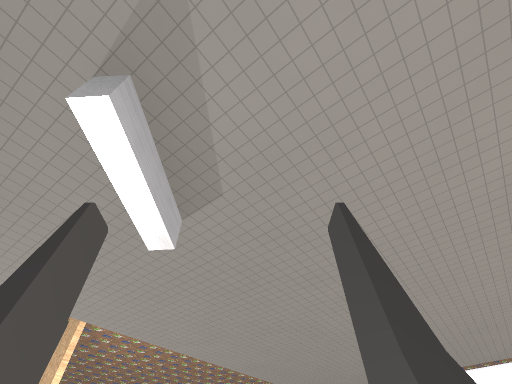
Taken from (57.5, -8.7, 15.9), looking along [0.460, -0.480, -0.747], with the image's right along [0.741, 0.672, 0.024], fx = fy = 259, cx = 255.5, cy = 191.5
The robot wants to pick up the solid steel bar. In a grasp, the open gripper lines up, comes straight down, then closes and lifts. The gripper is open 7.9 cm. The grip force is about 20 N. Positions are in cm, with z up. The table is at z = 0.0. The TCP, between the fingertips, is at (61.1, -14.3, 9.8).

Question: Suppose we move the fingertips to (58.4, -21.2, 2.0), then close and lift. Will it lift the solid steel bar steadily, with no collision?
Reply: Yes.
